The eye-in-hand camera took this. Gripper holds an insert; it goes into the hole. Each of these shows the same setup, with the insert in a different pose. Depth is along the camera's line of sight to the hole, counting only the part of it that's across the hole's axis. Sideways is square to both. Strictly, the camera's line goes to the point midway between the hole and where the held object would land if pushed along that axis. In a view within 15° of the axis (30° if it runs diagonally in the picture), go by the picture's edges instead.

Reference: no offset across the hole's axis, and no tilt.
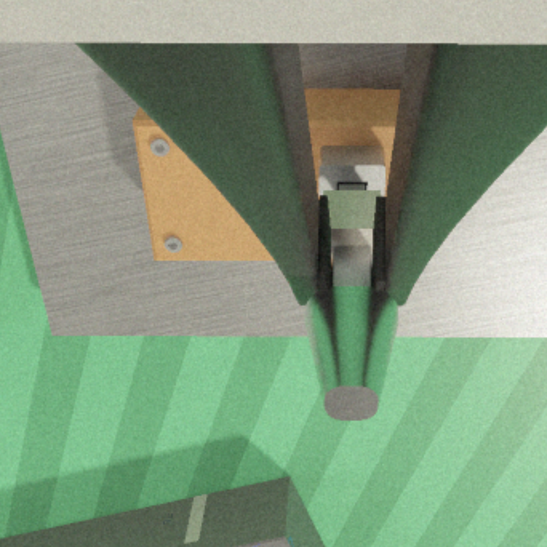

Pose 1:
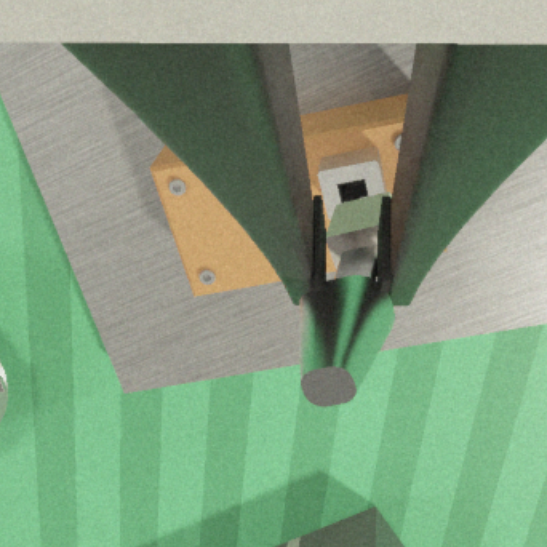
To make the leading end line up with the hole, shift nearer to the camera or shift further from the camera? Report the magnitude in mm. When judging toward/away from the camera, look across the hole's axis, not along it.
1.9 mm further
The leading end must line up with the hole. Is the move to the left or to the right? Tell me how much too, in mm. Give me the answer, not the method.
4.7 mm left
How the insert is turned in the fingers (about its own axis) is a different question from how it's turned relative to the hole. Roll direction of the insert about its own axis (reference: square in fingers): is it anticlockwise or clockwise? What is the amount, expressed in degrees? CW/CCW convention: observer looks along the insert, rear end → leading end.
18° anticlockwise
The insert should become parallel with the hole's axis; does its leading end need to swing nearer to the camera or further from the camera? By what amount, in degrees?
2° further
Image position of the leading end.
(374, 202)
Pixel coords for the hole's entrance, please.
(352, 191)
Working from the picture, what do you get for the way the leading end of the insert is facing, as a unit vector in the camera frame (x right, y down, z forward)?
[0.13, -0.49, 0.86]

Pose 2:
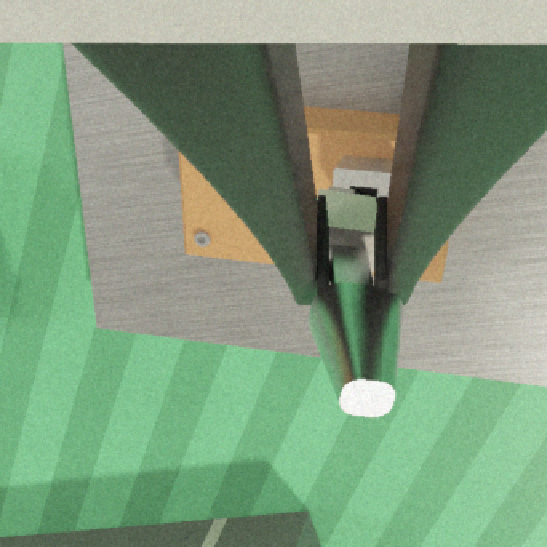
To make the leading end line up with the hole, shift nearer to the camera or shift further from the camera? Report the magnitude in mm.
1.4 mm further
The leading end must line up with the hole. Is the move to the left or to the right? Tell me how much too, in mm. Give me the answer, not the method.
4.6 mm right
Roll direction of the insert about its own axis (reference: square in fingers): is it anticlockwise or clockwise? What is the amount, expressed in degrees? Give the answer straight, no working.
12° clockwise
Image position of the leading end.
(339, 194)
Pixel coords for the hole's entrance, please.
(363, 196)
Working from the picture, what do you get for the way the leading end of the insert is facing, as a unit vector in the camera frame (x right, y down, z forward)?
[-0.07, -0.54, 0.84]

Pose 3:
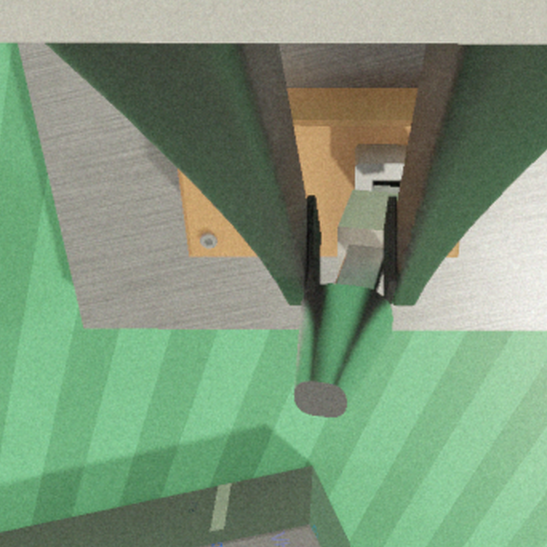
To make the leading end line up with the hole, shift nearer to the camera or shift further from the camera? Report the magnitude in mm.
1.4 mm further
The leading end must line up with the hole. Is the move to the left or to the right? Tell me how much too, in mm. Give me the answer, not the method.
0.1 mm right
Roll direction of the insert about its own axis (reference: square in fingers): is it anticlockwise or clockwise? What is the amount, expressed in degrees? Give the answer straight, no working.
0°
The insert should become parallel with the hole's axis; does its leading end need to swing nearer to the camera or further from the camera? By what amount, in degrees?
2° nearer
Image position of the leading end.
(386, 193)
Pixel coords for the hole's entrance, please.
(387, 189)
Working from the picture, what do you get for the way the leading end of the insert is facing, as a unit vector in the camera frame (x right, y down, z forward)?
[0.18, -0.54, 0.82]
